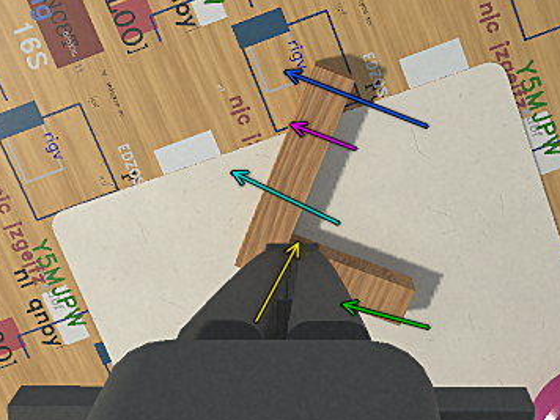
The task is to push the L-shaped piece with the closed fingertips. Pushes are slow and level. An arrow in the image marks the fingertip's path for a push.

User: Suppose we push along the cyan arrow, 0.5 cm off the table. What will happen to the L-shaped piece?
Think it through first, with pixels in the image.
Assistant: The push goes from [337, 223] to [233, 172].
In the image, it goes mostly left.
The center of mass is at [313, 213].
The push's line passes through the center of mass.
Pushing left, through the center of mass, slides it with almost no turn.
Answer: It slides along with almost no turn.
